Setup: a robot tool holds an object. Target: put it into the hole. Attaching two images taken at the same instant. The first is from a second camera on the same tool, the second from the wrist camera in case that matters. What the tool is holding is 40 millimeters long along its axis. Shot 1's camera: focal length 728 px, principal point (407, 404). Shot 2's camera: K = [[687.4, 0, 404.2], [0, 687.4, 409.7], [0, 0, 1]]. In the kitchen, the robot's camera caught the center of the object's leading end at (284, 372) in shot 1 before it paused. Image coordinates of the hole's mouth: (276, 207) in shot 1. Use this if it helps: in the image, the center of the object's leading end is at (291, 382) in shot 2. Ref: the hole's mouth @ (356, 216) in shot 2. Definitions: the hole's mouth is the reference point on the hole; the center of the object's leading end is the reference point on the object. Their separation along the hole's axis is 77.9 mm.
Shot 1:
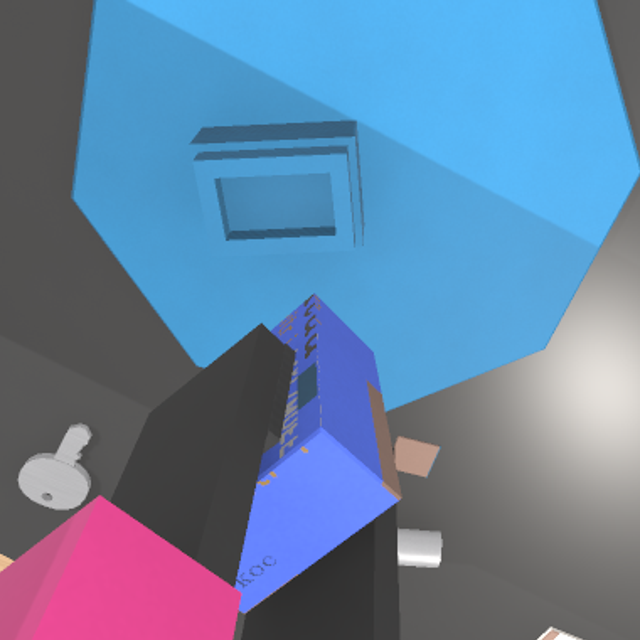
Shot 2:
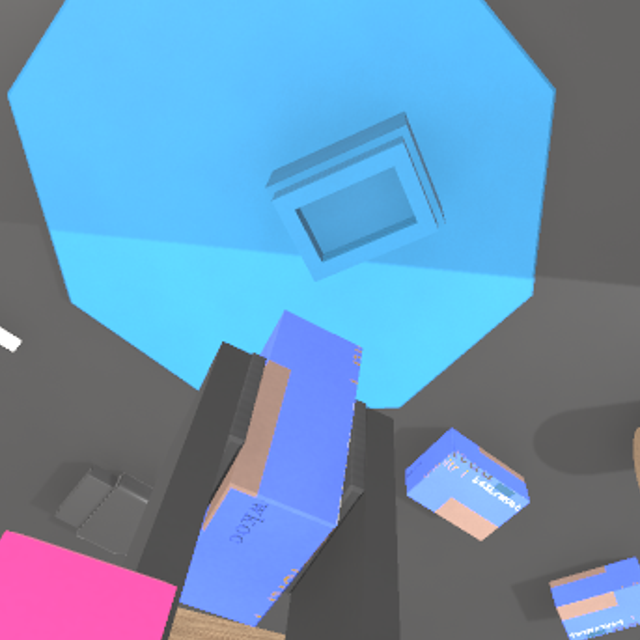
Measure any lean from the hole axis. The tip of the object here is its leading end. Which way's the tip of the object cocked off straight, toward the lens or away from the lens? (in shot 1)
Away
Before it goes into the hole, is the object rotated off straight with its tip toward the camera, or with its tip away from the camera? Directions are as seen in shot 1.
It's rotated with its tip away from the camera.
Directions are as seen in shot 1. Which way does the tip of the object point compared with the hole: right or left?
Left
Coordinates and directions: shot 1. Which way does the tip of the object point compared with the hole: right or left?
Left
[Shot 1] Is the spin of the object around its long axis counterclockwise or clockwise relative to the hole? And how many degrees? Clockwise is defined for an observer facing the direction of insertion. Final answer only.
counterclockwise, 37.0°
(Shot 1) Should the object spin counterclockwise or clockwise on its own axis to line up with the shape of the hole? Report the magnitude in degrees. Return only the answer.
clockwise, 37.0°
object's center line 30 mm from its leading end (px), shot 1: (281, 481)
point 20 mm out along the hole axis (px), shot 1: (266, 237)
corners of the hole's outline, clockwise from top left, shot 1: (214, 178), (330, 172), (336, 235), (225, 240)
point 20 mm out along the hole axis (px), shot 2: (354, 244)
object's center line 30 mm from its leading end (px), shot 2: (257, 509)
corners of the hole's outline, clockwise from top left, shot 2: (294, 209), (394, 166), (417, 222), (322, 262)
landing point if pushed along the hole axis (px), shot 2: (321, 227)
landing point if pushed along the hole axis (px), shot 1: (317, 209)
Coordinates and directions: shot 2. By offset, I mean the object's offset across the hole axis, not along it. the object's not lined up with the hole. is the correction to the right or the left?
to the right
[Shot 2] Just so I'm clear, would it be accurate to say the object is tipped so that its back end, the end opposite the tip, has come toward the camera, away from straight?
No
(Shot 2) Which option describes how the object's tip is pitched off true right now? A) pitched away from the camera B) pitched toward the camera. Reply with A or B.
B
